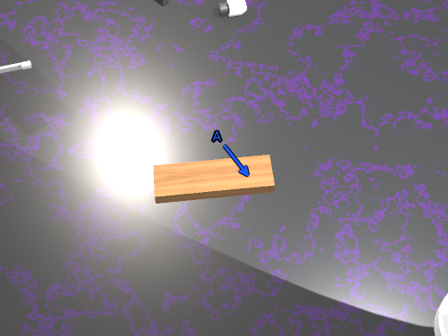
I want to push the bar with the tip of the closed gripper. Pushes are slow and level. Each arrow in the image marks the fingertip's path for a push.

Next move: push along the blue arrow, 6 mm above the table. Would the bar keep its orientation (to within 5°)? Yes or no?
No
